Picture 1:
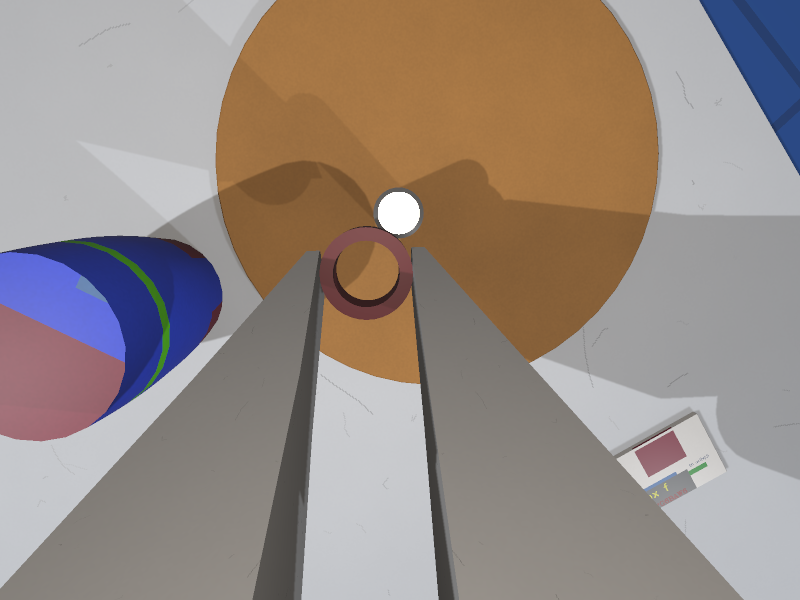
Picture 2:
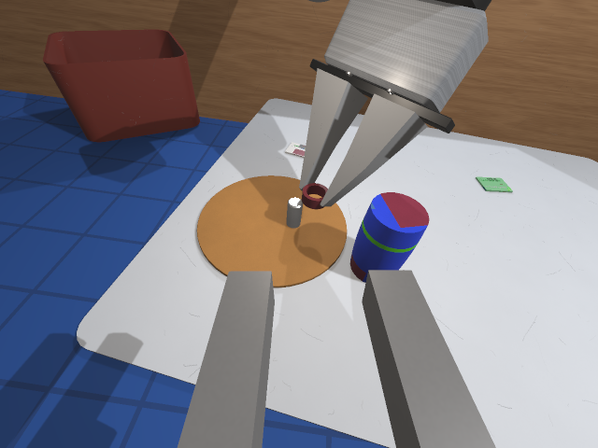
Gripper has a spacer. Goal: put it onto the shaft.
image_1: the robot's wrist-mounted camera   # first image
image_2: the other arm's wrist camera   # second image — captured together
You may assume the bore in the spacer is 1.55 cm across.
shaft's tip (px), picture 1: x=398, y=213
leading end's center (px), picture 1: x=367, y=269
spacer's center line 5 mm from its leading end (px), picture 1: x=366, y=272
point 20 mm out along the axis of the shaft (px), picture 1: x=401, y=214
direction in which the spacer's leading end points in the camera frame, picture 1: [-0.03, -0.17, 0.98]
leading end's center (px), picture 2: x=314, y=200
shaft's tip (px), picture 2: x=295, y=201
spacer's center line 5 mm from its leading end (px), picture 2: x=315, y=195
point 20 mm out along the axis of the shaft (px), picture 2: x=297, y=182
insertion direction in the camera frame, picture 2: [-0.08, 0.67, 0.74]
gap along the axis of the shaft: 0 mm
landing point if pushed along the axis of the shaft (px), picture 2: x=314, y=200
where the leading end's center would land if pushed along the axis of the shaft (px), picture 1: x=367, y=269

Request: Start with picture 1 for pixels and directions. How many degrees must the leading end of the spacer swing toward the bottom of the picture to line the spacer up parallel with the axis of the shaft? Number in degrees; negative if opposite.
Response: 0

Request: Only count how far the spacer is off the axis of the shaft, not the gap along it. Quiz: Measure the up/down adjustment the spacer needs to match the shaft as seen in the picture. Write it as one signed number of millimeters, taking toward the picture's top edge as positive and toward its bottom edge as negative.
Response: +14 mm

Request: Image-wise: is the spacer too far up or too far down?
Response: Too far down
